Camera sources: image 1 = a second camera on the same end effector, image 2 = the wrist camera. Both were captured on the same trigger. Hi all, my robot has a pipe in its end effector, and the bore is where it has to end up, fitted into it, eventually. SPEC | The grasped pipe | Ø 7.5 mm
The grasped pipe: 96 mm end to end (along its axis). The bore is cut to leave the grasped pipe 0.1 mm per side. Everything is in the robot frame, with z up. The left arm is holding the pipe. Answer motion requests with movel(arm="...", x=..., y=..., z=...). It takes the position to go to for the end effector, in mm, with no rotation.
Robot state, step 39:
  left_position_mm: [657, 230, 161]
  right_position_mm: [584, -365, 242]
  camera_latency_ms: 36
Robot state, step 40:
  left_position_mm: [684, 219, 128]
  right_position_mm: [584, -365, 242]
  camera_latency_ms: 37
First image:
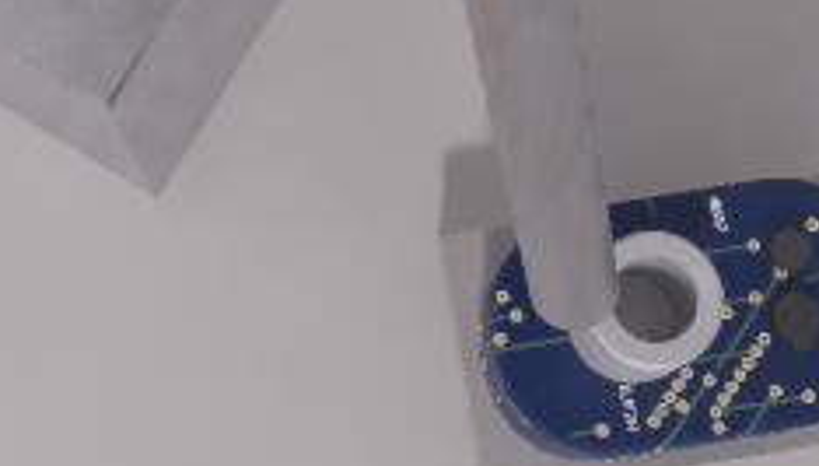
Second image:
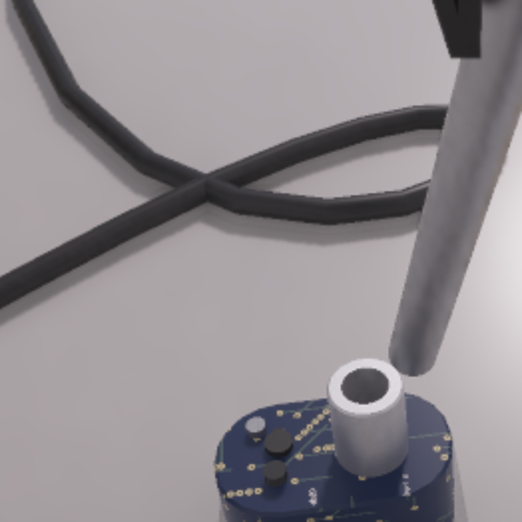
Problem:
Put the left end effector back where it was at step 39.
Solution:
movel(arm="left", x=657, y=230, z=161)
